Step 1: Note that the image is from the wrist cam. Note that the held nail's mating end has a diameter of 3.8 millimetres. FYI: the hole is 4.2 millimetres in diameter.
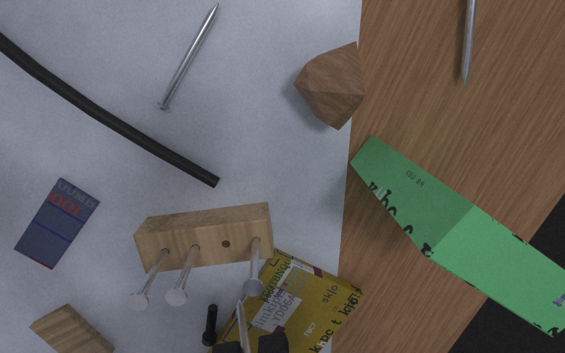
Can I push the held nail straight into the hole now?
No. Tilt the held nail's back end 9° left and 7° away from the camera, pivoting on its tip. Move the held nail 11.4 mm left and 24.7 mm toward the camera. Then guide it straight in.
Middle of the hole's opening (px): (225, 244)
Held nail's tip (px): (239, 299)
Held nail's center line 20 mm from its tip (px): (243, 328)
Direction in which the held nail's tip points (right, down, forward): [-0.22, -0.26, 0.94]
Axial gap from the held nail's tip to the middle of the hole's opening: 9.8 mm
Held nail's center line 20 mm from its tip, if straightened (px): (235, 332)
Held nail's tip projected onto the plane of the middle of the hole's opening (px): (240, 286)
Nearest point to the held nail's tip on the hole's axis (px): (223, 255)
